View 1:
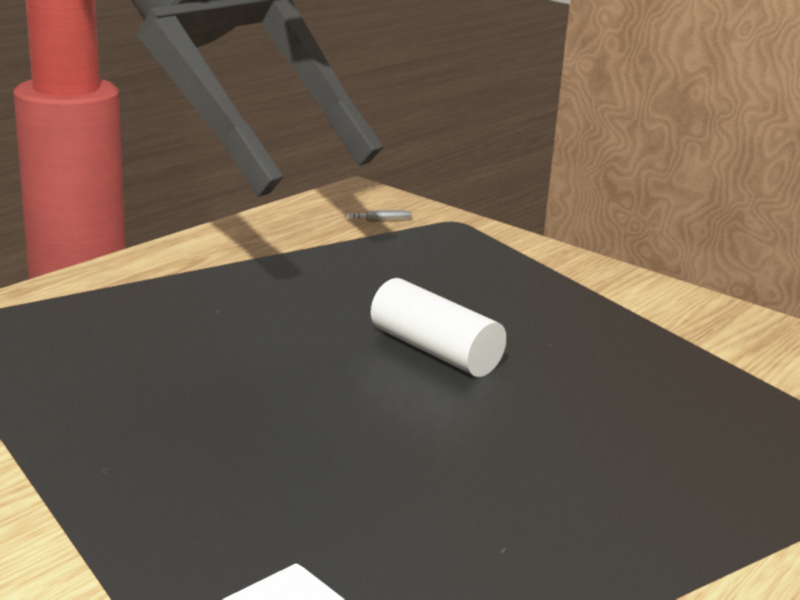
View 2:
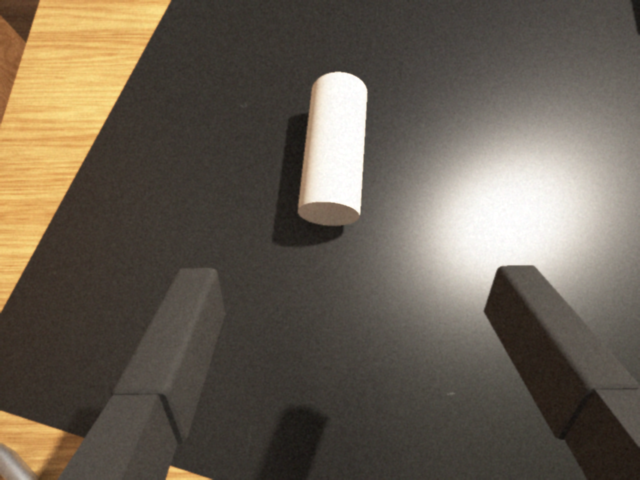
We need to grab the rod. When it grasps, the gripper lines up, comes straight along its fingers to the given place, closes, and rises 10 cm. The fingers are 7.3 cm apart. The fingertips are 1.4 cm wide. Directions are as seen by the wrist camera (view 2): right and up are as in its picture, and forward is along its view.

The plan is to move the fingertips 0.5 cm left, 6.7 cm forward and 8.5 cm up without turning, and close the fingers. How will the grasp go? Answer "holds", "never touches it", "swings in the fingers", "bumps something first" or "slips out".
never touches it
